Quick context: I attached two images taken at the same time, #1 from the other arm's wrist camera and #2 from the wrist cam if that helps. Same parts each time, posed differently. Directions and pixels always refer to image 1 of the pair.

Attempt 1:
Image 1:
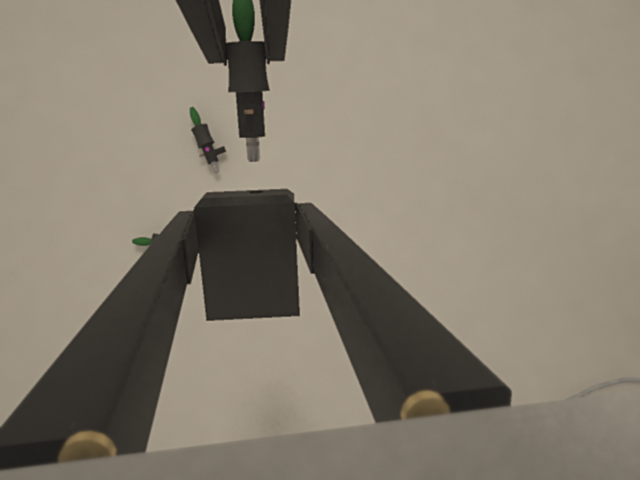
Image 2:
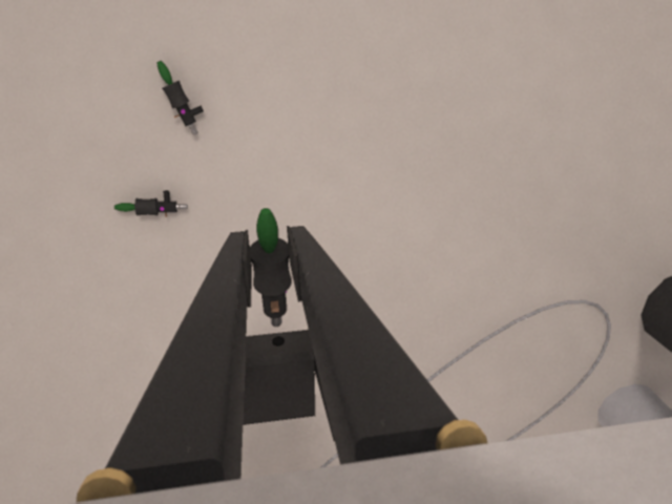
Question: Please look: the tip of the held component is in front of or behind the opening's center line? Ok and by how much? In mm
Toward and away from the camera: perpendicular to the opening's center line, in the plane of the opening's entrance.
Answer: 0 mm
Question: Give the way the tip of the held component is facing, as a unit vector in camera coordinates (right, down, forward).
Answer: [0.04, 0.95, 0.30]

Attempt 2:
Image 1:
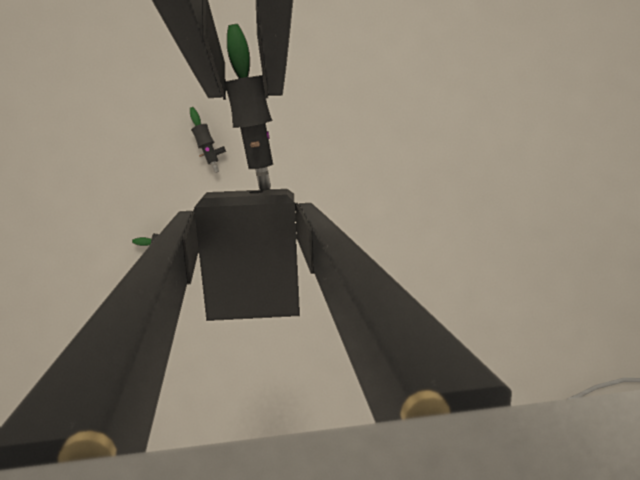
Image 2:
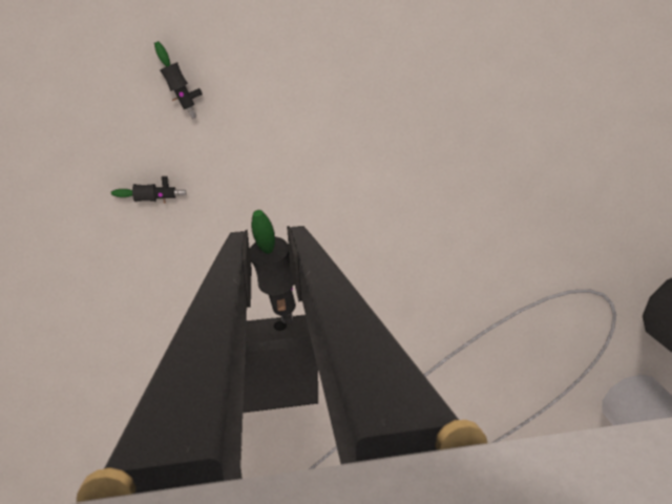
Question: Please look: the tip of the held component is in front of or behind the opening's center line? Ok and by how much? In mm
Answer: Behind, 2 mm
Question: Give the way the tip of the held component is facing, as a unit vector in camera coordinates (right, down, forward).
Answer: [0.16, 0.94, 0.31]

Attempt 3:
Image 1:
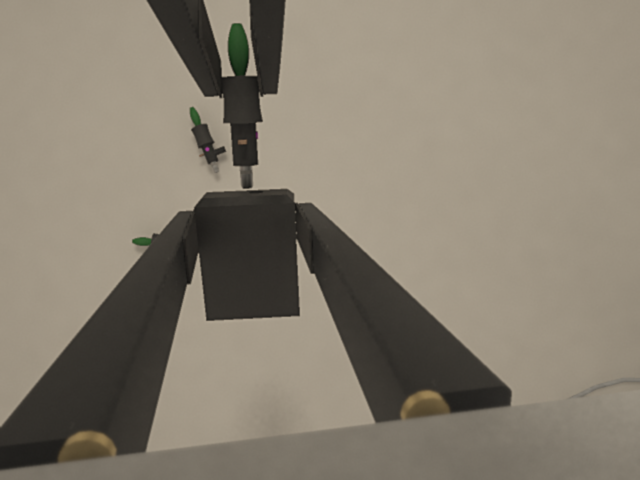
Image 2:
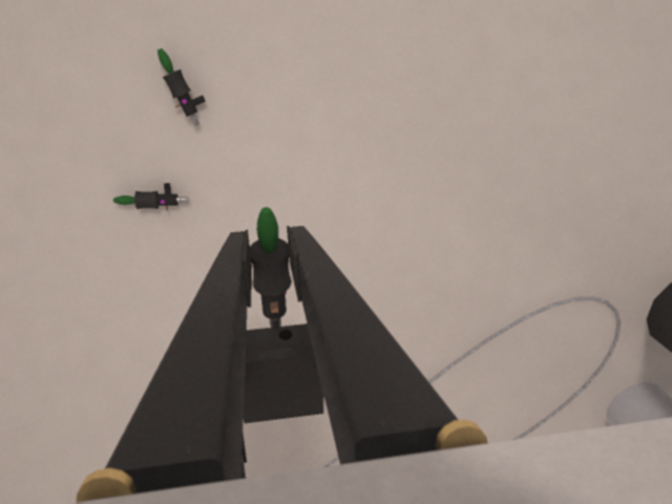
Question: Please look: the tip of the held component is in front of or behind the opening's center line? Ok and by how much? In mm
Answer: Behind, 5 mm
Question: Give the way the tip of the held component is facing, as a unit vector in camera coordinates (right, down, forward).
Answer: [0.03, 0.96, 0.28]

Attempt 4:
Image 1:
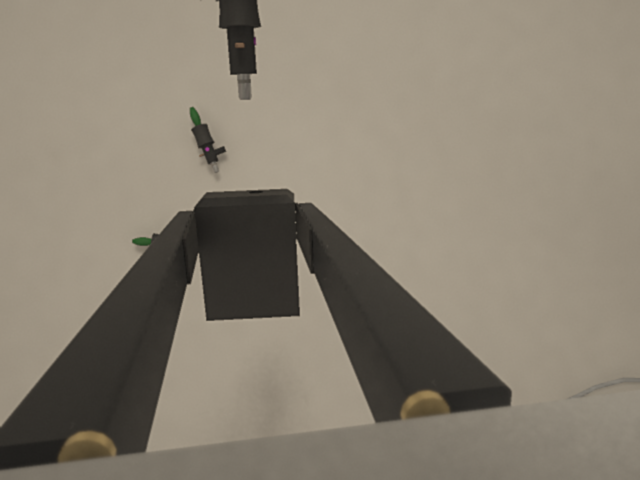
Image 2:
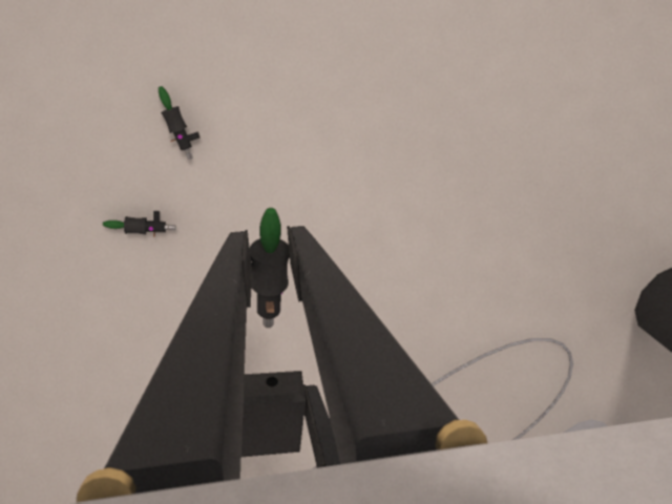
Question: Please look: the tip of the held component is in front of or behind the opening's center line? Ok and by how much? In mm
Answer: Behind, 4 mm
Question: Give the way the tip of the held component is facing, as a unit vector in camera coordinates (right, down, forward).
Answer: [0.04, 0.95, 0.30]

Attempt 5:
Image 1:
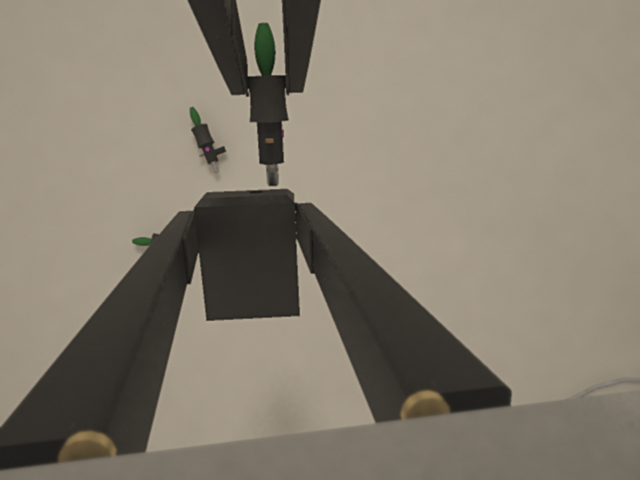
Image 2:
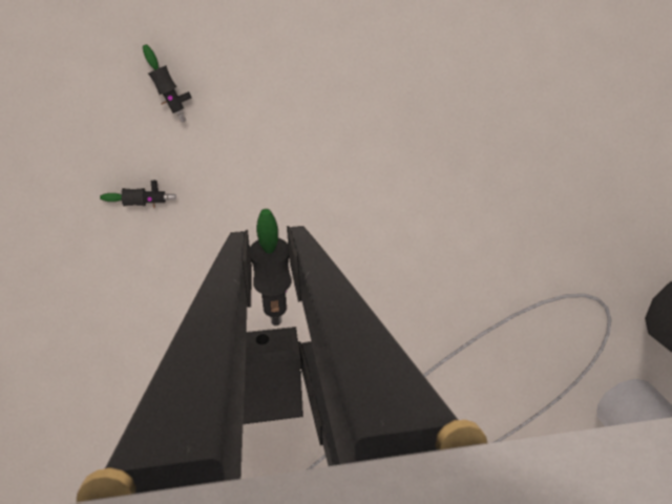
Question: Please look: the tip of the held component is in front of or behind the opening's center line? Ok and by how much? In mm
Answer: Behind, 6 mm
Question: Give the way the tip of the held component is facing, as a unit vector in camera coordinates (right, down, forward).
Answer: [0.04, 0.95, 0.30]
